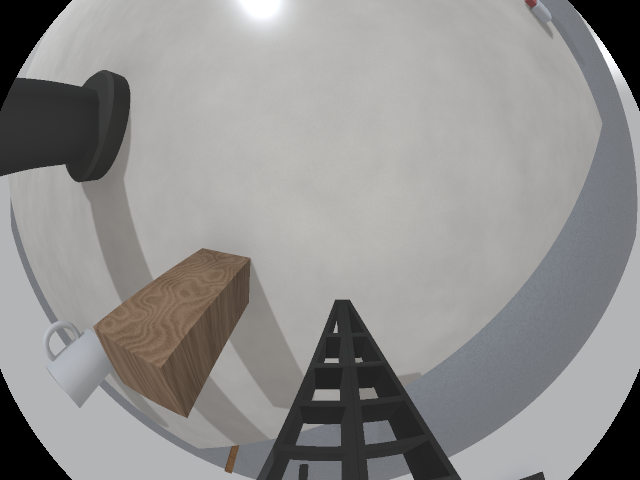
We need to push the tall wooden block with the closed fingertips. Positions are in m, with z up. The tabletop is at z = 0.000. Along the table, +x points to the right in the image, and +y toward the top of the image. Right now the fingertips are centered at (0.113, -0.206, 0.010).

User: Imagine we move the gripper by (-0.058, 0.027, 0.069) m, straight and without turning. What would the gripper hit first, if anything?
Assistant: The tall wooden block

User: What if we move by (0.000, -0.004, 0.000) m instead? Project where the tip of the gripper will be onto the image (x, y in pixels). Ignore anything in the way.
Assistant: (341, 314)

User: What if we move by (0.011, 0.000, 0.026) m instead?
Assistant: (371, 340)

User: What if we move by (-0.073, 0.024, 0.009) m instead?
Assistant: (199, 269)
